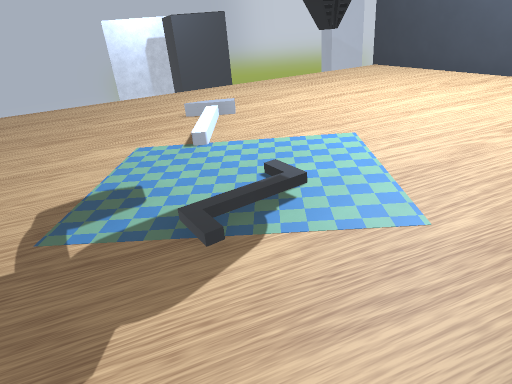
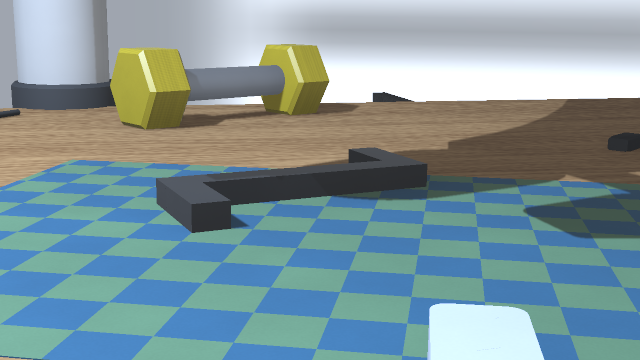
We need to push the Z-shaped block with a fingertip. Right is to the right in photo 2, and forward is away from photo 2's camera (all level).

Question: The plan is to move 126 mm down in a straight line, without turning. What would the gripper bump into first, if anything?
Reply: Nothing
